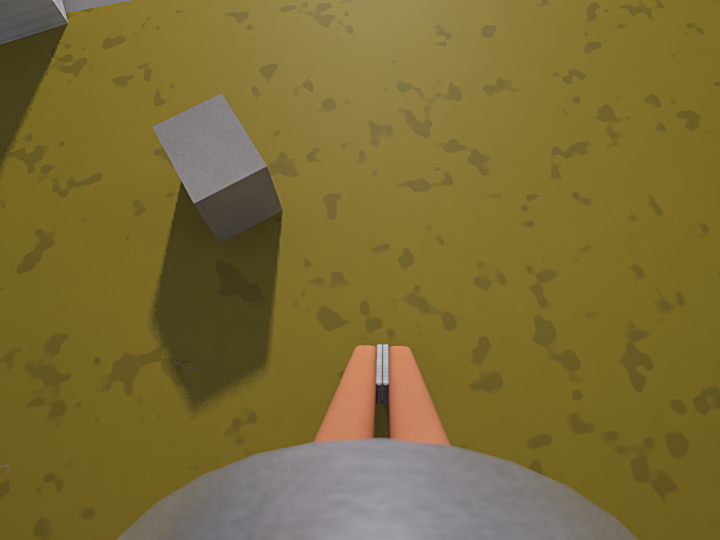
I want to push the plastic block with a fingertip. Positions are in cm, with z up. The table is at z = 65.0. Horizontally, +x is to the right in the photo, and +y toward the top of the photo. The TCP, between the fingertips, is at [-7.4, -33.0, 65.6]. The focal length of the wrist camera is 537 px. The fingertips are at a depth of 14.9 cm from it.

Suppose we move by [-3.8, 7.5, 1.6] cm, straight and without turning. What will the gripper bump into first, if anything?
The plastic block
